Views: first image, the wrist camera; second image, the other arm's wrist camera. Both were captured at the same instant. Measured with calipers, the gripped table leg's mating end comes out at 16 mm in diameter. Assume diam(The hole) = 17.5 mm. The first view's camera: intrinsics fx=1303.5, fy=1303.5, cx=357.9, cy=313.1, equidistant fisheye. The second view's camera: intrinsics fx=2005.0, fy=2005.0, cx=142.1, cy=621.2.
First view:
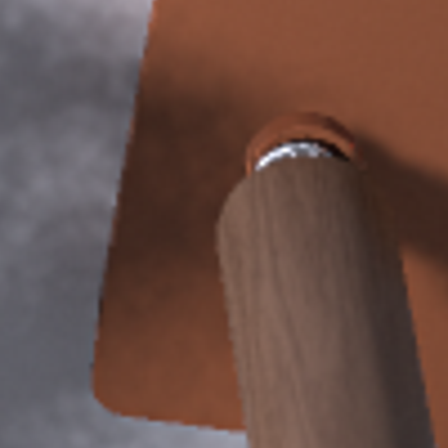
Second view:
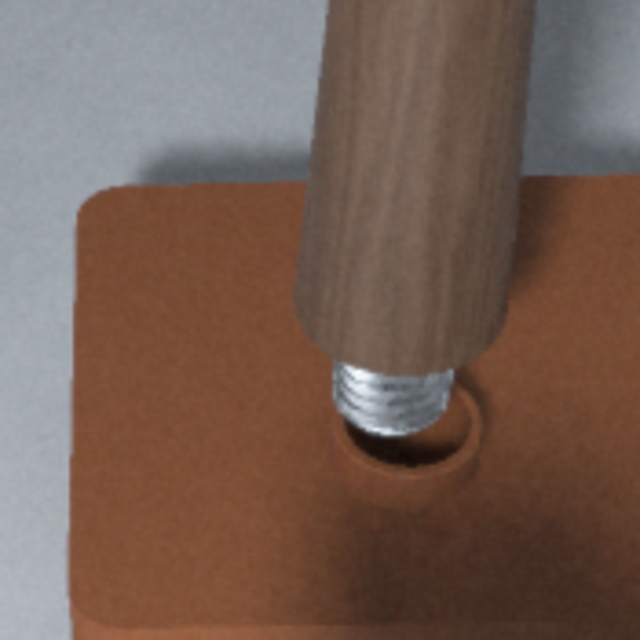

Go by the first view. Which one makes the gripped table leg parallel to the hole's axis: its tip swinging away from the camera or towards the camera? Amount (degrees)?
0°
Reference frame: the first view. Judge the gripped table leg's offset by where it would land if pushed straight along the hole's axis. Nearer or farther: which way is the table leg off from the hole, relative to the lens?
Nearer
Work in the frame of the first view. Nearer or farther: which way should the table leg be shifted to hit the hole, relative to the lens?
Farther
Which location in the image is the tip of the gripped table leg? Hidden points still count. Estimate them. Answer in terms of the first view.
[298, 185]
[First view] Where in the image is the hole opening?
[306, 184]
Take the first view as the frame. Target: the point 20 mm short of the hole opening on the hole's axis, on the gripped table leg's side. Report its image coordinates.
[316, 240]
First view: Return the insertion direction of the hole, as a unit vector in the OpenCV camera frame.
[-0.11, -0.52, 0.84]
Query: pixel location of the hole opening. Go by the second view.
[407, 419]
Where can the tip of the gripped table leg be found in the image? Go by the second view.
[390, 395]
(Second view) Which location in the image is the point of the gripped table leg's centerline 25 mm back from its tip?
[405, 254]
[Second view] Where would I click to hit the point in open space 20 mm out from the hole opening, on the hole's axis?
[419, 313]
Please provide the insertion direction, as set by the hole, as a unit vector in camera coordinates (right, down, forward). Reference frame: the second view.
[0.02, 0.61, 0.79]
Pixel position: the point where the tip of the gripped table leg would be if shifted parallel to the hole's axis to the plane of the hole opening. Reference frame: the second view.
[386, 434]
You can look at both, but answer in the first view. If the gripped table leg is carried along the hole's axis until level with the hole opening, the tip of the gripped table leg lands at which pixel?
[294, 165]
